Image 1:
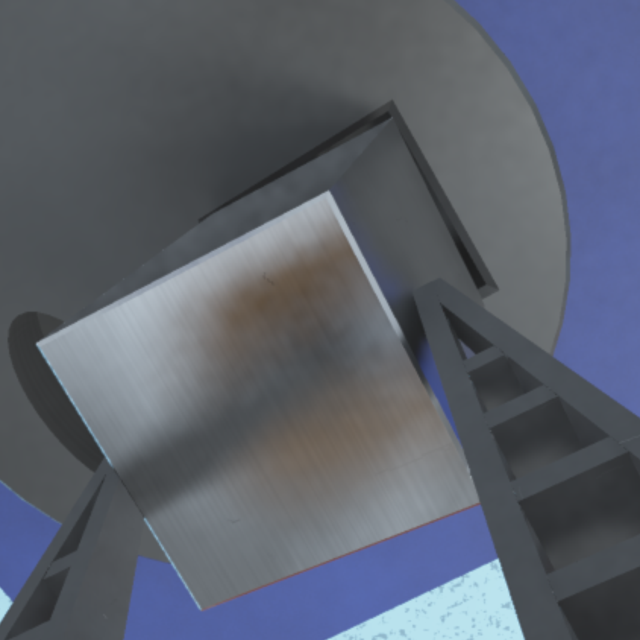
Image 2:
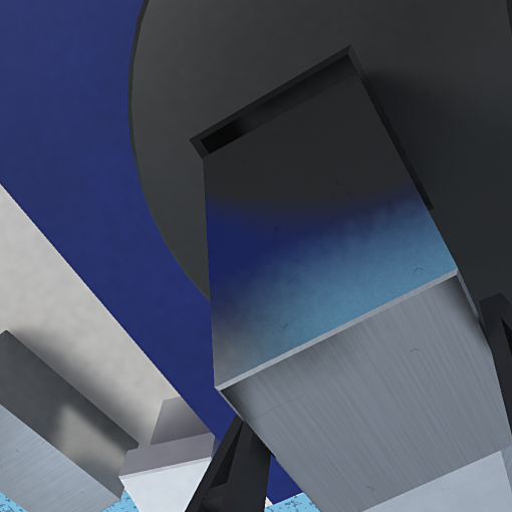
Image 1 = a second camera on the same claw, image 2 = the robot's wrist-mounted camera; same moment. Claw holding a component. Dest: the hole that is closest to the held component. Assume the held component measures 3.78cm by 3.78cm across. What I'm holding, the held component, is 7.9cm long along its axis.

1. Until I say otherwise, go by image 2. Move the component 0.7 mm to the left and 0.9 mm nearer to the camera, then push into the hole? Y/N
No. Tilt the component's back end 9° to the left and 4° nearer to the camera, pivoting on its tip. Roll it 3° anticlockwise, as seen from its back end. Then make that move, and push it straight in.

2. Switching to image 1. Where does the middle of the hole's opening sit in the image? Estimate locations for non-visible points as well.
(350, 255)

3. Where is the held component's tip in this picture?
(347, 258)

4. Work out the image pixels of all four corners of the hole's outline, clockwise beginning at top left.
(209, 222), (388, 112), (488, 287), (316, 381)

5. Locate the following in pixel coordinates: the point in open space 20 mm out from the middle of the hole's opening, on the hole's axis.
(354, 291)

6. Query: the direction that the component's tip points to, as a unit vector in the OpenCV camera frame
[0.18, -0.34, 0.92]

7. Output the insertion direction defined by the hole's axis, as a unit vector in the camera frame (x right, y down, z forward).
[0.02, -0.41, 0.91]

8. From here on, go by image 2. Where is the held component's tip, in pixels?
(317, 186)

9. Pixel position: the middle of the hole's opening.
(315, 175)

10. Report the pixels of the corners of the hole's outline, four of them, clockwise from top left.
(199, 142), (347, 55), (424, 205), (287, 275)

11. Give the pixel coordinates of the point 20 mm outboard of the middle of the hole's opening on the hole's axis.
(313, 208)

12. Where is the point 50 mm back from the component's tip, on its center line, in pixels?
(354, 309)

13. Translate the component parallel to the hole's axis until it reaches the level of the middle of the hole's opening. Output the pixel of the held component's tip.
(318, 179)

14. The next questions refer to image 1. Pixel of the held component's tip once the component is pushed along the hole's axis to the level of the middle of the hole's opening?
(346, 250)

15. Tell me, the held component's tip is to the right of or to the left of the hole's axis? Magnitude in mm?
left, 0.6 mm
